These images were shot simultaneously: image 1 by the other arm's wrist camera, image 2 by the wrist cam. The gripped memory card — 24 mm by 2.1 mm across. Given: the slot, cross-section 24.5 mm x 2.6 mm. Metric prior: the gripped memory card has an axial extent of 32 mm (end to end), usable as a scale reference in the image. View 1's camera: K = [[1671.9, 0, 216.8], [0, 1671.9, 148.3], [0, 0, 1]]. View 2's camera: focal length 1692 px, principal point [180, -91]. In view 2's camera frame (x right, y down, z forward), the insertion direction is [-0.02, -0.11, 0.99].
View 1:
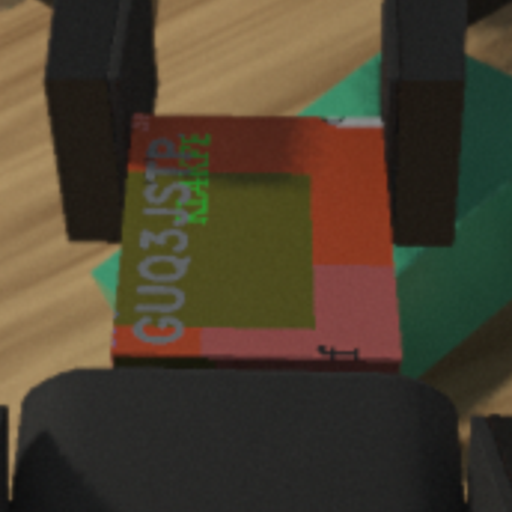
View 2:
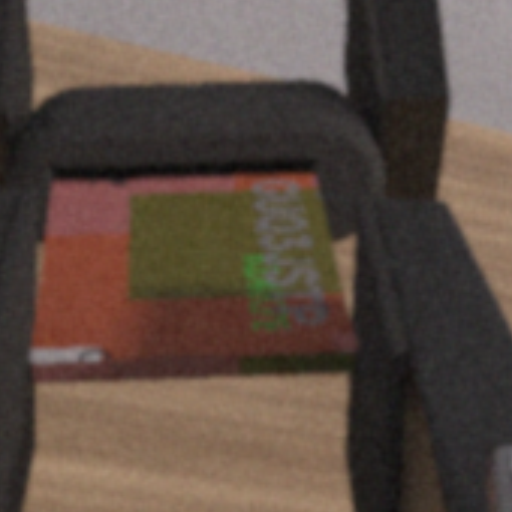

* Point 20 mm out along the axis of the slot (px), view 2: [186, 243]
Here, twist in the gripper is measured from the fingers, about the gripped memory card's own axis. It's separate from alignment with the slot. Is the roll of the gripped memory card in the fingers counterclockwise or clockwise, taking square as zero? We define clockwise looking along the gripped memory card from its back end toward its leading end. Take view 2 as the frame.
Counterclockwise
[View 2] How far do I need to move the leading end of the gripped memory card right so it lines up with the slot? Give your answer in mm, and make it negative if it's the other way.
-0.1
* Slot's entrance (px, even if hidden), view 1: [257, 398]
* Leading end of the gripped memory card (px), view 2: [184, 188]
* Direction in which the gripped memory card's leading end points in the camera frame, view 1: [-0.02, 0.64, -0.77]
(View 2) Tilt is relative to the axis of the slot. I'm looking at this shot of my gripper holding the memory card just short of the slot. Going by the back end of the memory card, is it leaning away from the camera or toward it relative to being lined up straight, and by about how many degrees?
Away from the camera, 8°
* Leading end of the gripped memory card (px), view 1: [255, 365]
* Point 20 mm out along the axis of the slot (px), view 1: [258, 209]
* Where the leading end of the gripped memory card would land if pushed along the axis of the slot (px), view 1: [255, 398]
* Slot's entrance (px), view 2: [182, 179]
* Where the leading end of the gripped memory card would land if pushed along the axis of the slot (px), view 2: [183, 178]
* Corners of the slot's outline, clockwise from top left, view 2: [50, 169], [312, 161], [313, 188], [51, 196]
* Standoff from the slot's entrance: 3.2 mm
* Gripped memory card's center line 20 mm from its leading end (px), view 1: [256, 204]
